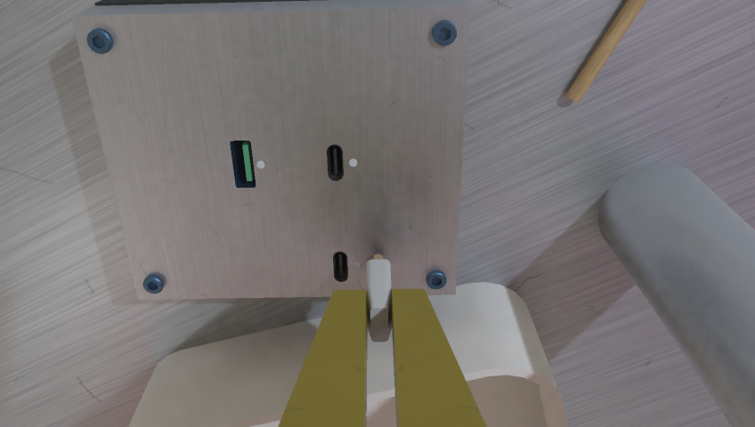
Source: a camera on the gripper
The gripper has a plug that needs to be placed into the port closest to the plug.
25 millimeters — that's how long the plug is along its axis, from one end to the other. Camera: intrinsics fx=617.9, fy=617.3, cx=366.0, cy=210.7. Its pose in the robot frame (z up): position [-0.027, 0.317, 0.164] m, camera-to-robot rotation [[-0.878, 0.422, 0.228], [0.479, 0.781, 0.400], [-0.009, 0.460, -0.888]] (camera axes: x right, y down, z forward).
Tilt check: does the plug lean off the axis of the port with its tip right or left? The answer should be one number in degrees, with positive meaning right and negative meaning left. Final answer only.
0

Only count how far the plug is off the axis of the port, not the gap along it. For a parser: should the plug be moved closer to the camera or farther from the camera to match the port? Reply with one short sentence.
It should be moved farther from the camera.

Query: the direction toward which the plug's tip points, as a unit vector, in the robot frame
[0.00, 0.00, -1.00]

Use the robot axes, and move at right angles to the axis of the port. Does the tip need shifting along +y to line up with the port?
no

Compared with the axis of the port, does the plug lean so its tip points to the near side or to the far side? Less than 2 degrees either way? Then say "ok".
ok

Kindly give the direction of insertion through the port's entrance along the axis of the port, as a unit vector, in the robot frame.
[0.00, 0.00, -1.00]

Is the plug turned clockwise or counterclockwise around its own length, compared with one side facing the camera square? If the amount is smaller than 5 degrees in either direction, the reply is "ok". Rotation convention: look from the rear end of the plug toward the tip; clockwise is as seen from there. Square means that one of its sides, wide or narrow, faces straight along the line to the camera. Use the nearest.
ok

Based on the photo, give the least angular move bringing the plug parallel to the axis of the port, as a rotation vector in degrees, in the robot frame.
[0, 0, 0]

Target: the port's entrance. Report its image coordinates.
(340, 266)

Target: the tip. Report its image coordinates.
(378, 266)

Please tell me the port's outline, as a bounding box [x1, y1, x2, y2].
[334, 252, 347, 280]

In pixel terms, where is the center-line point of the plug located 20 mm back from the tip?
(379, 312)

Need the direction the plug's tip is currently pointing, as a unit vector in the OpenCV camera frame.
[0.01, -0.46, 0.89]

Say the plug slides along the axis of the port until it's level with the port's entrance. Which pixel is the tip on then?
(378, 262)
